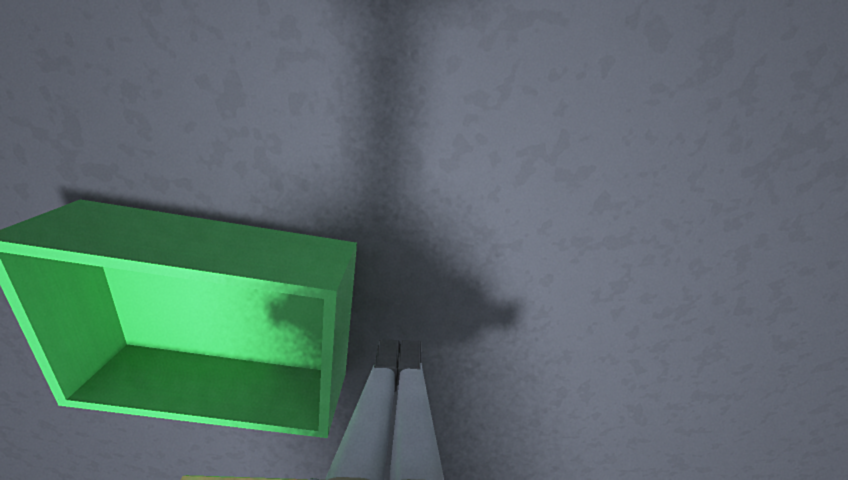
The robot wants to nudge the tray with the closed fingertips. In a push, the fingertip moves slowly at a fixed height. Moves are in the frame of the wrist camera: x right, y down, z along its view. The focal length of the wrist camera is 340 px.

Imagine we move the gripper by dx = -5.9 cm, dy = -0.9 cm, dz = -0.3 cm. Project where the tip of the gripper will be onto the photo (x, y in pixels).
[260, 332]

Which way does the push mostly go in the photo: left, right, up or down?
left

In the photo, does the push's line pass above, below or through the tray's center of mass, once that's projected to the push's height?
Through it

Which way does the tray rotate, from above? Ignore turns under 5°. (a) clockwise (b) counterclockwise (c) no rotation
c

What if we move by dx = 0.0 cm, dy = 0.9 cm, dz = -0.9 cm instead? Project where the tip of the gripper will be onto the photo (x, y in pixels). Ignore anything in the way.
[398, 379]

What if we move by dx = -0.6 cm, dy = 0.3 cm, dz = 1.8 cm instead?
[390, 346]
